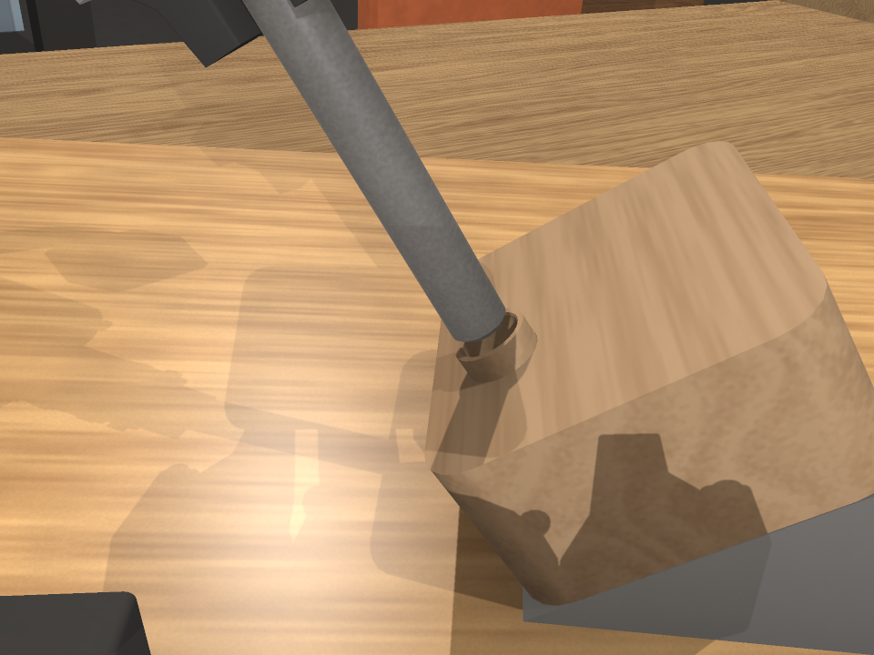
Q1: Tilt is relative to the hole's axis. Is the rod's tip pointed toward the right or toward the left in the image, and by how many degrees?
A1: Toward the left, 3°
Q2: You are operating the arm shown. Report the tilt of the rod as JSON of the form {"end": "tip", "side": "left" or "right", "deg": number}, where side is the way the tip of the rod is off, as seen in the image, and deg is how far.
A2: {"end": "tip", "side": "left", "deg": 3}
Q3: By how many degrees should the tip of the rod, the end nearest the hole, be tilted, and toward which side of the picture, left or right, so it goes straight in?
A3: 3° to the right
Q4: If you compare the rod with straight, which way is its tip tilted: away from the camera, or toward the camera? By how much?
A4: Away from the camera, 4 degrees
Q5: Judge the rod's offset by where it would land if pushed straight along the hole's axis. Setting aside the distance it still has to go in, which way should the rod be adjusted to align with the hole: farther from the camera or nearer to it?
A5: Nearer
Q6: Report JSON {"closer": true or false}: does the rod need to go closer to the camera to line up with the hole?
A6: {"closer": true}
